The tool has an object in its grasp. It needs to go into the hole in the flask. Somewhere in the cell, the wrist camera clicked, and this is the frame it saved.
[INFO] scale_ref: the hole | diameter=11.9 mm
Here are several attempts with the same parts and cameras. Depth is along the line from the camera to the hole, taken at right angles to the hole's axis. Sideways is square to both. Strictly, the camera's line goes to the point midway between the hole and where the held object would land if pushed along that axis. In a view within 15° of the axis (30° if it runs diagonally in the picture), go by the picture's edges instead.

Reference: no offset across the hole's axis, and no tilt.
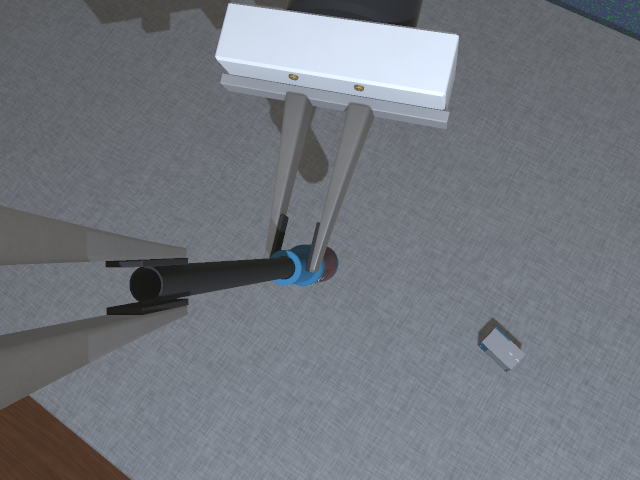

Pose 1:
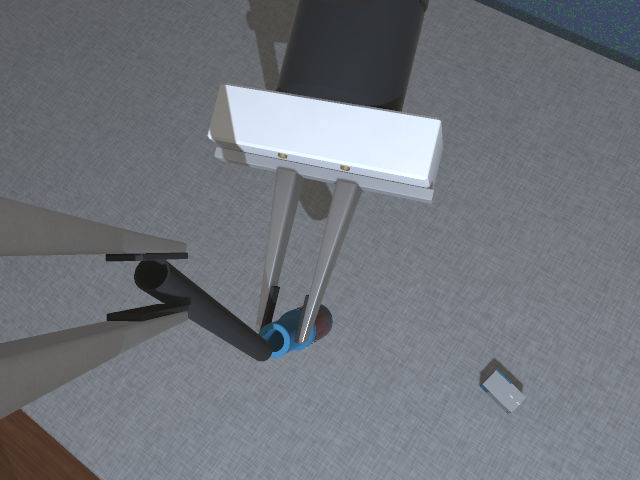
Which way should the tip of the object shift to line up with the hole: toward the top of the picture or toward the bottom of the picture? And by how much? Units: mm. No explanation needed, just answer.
up, 2.2 mm
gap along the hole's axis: 15.7 mm

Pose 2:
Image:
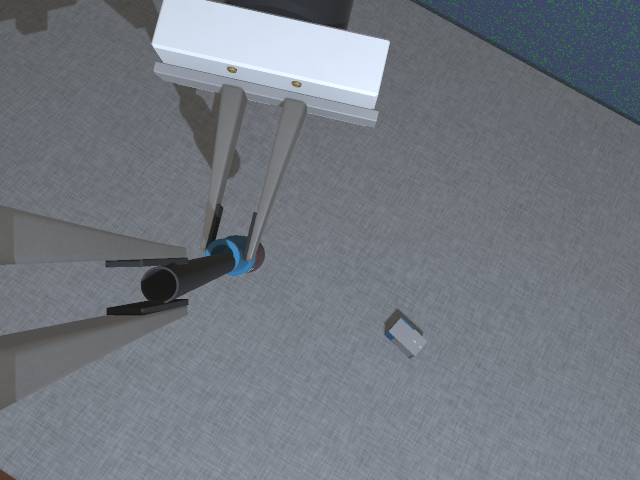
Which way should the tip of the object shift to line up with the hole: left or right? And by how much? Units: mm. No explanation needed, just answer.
left, 2.0 mm
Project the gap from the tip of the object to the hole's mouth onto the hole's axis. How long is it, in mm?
Hard to tell when looking along the axis: probably 0 to 23 mm. A look from the side would settle it.

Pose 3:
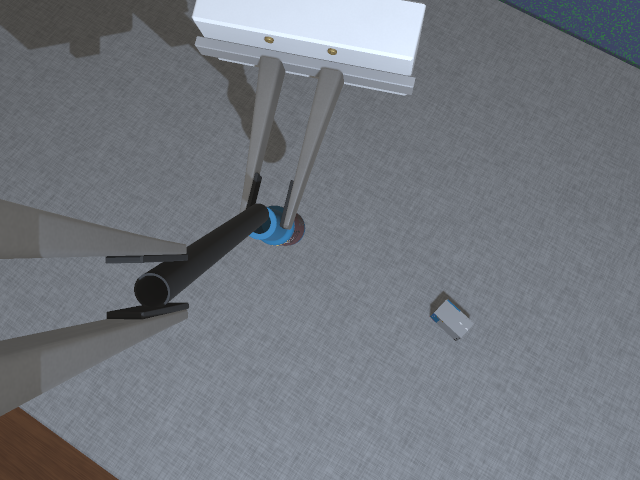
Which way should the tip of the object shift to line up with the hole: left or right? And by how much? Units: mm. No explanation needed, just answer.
left, 2.3 mm
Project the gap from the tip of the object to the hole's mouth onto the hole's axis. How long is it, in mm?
Hard to tell when looking along the axis: probably 3 to 32 mm. A look from the side would settle it.

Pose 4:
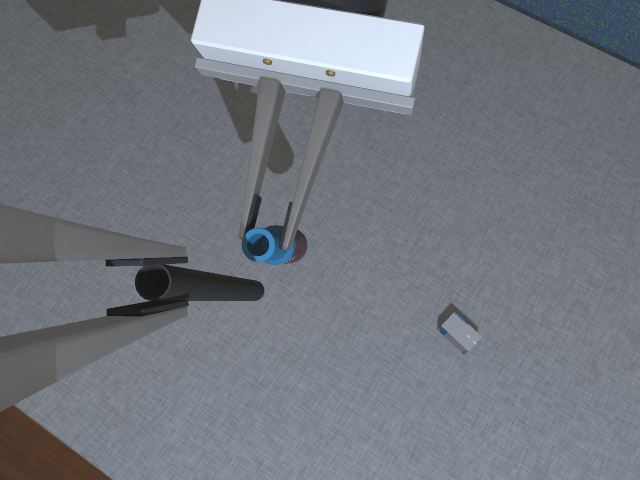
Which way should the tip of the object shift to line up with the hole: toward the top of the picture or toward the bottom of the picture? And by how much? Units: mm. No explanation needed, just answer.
up, 23.0 mm
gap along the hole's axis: 9.1 mm
